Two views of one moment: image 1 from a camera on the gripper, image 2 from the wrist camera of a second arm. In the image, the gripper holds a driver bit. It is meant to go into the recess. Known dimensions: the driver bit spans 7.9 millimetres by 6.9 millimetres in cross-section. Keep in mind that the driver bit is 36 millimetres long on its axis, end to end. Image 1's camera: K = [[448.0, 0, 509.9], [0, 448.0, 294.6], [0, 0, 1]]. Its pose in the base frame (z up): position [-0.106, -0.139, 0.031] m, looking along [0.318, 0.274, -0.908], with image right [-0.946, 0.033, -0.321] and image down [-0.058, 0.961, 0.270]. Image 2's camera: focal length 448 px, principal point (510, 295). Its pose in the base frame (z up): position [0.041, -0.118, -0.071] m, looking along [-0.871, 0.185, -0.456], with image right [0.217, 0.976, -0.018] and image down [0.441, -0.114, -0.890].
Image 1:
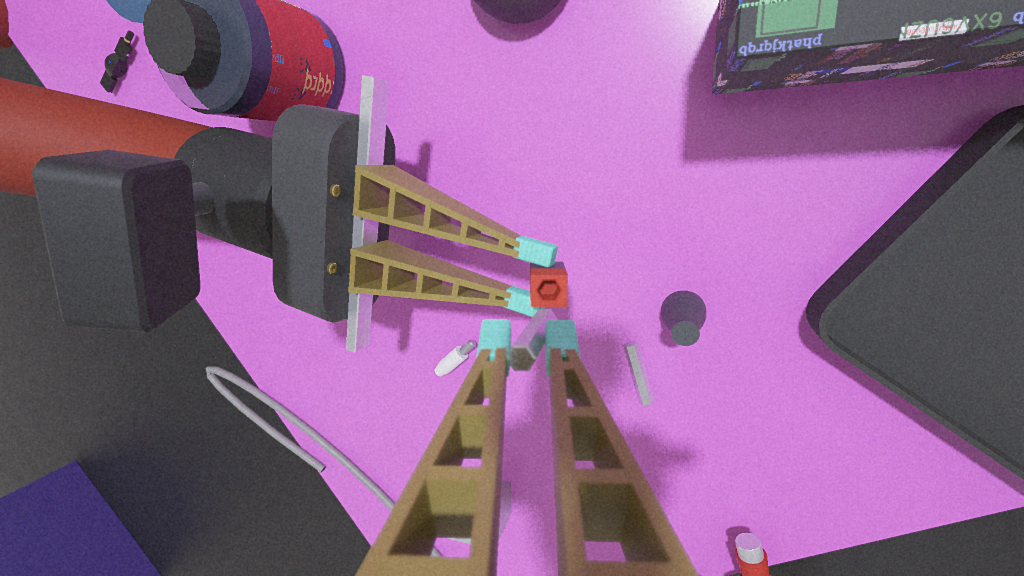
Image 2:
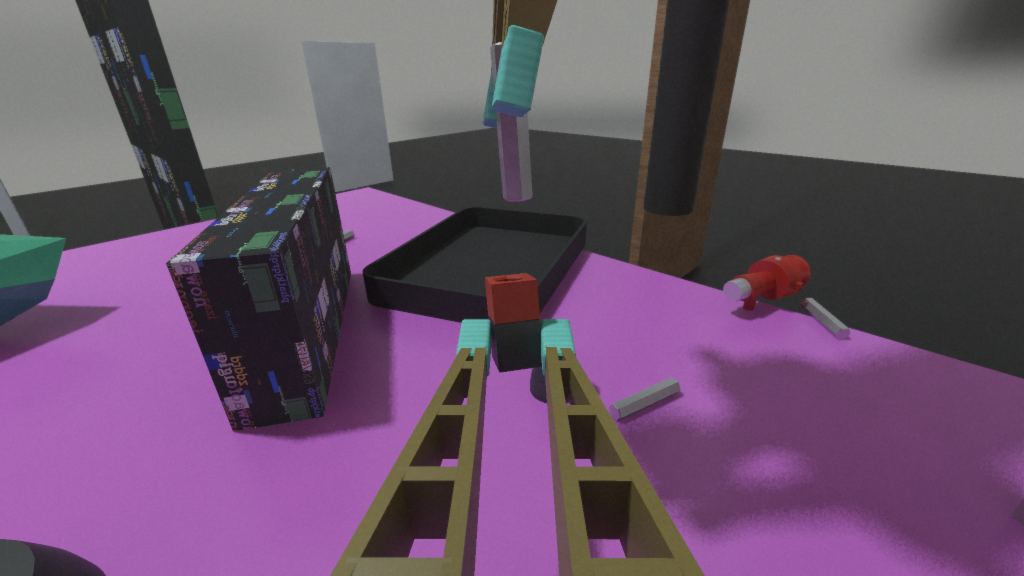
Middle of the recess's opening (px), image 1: (548, 291)
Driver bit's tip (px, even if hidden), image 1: (545, 318)
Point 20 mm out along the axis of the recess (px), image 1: (551, 307)
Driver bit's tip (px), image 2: (517, 198)
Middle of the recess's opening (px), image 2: (509, 278)
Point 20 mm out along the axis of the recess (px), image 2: (503, 203)
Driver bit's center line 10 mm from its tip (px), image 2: (514, 159)
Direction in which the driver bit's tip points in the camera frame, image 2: [0.08, 0.92, 0.39]
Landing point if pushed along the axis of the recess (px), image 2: (523, 278)
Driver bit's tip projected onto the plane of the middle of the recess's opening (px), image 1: (543, 300)

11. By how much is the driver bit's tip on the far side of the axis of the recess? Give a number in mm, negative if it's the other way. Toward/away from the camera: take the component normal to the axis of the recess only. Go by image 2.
-1.3

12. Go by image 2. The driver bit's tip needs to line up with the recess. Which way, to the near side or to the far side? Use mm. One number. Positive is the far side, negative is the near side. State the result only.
1.3

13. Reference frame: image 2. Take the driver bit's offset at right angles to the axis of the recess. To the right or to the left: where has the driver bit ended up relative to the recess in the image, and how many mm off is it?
To the right, 3.7 mm

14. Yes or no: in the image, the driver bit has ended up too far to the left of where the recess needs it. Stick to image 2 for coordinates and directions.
No

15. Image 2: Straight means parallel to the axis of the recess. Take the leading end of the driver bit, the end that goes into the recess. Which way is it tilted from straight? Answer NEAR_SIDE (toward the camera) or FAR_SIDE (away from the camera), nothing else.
FAR_SIDE

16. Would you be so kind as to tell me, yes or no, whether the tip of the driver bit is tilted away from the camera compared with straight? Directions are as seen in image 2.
Yes

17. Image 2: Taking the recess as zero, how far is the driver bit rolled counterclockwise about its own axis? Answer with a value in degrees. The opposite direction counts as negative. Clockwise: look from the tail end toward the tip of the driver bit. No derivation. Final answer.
4

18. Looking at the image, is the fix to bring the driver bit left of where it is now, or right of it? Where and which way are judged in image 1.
The fix is to bring it right.

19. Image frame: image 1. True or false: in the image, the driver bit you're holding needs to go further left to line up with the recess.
False
